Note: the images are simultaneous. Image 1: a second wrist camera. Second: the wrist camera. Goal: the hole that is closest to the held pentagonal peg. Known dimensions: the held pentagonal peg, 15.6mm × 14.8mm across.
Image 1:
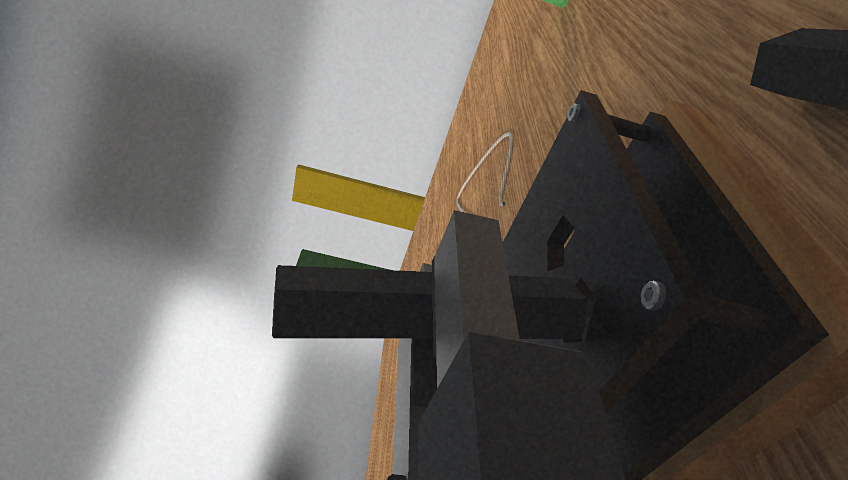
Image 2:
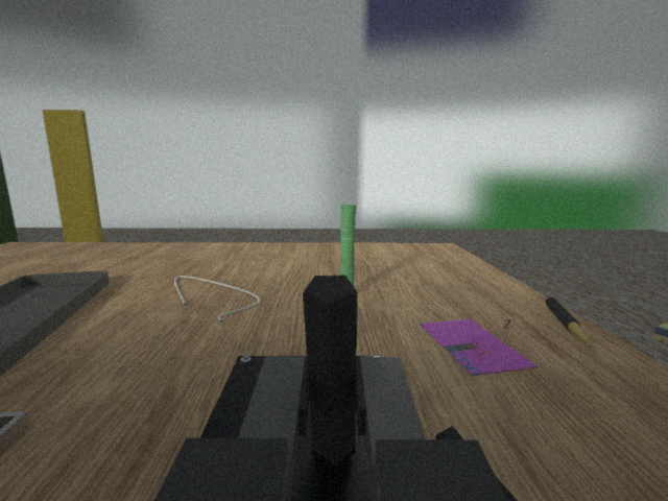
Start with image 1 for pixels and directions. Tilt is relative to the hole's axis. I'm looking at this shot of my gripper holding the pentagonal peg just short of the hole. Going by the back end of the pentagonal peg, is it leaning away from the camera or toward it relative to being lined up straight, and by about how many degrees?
Toward the camera, 9°
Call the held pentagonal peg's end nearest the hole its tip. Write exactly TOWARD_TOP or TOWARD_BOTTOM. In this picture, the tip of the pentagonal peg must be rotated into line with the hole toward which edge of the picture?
TOWARD_BOTTOM
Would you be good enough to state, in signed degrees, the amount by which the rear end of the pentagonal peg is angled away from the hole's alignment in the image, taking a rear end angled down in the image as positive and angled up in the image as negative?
+10°
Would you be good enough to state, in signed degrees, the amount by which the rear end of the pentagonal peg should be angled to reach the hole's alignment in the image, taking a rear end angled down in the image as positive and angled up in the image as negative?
-10°
